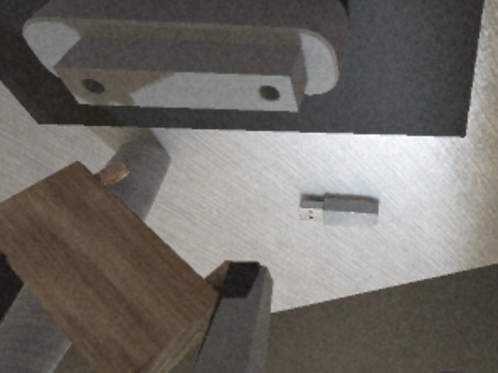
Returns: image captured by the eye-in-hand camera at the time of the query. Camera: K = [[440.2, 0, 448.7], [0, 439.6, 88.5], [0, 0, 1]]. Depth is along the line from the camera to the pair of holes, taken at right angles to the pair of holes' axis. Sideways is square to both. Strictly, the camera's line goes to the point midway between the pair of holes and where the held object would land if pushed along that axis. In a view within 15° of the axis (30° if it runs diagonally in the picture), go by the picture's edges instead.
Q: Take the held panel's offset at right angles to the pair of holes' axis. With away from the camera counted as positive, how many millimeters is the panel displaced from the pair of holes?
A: 11 mm
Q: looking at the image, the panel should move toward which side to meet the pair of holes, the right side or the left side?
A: the left side
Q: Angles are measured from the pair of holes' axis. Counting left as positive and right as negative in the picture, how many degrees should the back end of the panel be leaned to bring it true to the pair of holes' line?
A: -30.4°
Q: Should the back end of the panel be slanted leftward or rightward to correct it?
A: It should be slanted rightward.
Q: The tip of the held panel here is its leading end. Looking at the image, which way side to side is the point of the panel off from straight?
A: Right
